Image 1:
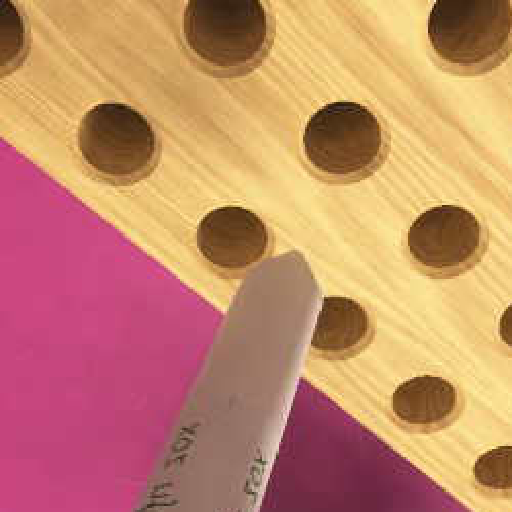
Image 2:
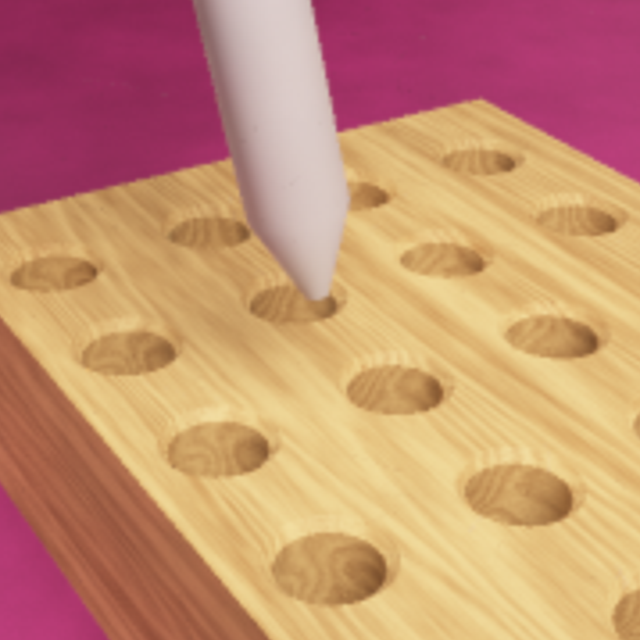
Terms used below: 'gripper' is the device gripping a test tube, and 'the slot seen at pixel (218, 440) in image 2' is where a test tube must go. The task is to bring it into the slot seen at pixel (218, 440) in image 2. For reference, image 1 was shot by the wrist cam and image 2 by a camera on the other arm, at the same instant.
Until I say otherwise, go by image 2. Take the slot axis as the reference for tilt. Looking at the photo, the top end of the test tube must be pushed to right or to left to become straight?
right
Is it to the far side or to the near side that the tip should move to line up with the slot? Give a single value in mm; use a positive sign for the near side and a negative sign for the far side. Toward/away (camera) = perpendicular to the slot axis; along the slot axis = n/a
5.0
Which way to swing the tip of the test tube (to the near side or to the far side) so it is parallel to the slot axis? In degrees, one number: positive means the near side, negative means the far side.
-4
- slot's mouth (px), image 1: (231, 242)
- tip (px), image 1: (295, 258)
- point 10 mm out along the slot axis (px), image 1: (229, 266)
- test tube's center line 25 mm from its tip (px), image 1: (265, 334)
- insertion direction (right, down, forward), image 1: [0.01, -0.56, 0.83]
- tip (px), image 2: (316, 294)
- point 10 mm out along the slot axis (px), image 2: (215, 383)
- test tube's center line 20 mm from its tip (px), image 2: (287, 161)
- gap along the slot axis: 21.6 mm
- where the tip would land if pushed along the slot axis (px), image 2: (315, 419)
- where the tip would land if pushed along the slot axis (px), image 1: (292, 204)
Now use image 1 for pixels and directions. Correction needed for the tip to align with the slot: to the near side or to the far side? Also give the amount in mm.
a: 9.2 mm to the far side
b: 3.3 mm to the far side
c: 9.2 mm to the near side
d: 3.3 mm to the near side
a
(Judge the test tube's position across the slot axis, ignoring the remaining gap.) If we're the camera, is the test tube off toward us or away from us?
toward us
